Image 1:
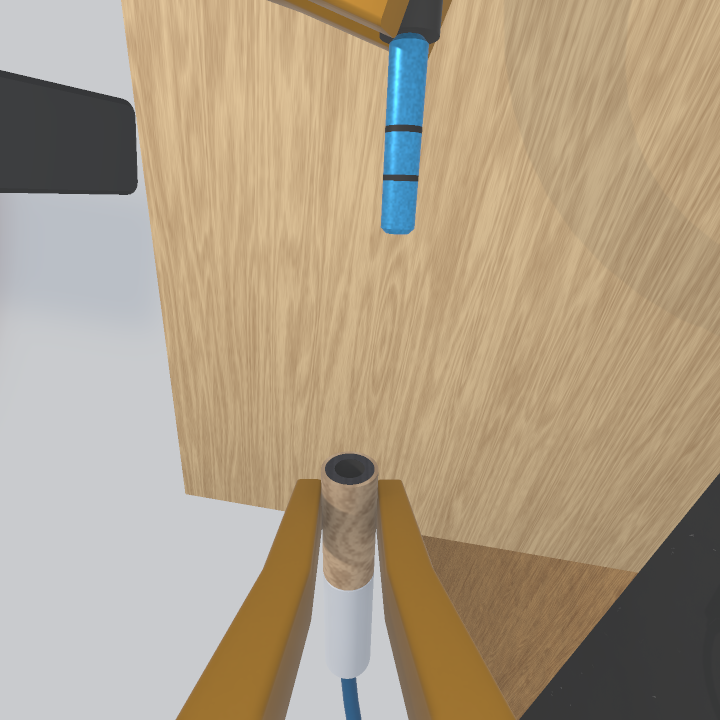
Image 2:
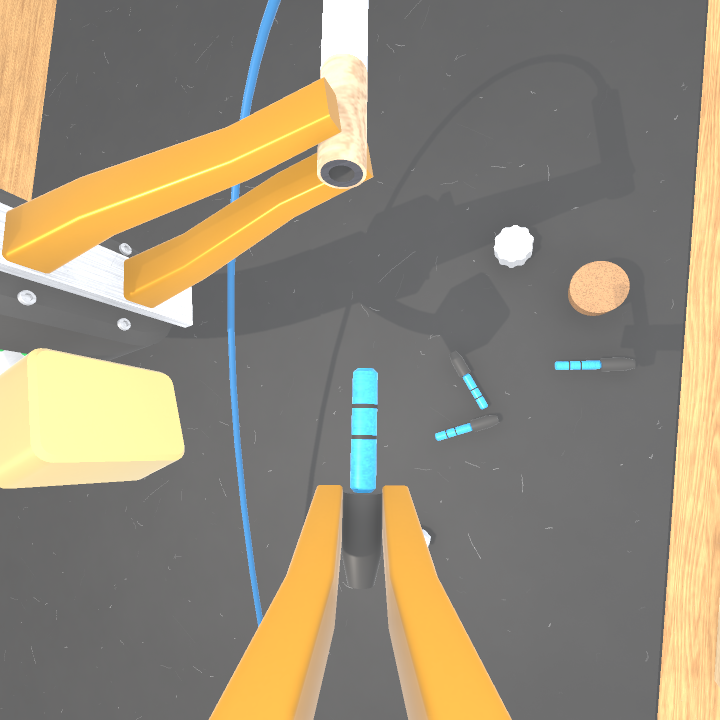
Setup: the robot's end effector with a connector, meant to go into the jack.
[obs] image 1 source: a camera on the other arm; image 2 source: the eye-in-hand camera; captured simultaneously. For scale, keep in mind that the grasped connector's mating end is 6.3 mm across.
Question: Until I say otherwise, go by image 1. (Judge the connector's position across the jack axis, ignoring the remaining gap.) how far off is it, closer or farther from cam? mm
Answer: farther, 4 mm

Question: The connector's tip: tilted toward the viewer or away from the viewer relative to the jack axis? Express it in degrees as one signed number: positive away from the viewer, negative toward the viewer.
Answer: 1

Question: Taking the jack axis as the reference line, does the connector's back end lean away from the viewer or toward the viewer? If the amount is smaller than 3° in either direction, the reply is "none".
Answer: none
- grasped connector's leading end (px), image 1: (397, 233)
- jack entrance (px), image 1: (349, 468)
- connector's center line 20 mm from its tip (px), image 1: (404, 110)
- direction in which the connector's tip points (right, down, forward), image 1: [-0.03, 0.92, 0.40]
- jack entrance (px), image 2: (341, 173)
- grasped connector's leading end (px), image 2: (365, 369)
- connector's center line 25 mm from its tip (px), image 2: (363, 470)
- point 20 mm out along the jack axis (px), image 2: (340, 243)
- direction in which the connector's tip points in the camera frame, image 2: [0.02, -0.98, 0.18]
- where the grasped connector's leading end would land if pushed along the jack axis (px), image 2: (367, 188)
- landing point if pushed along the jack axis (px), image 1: (385, 459)
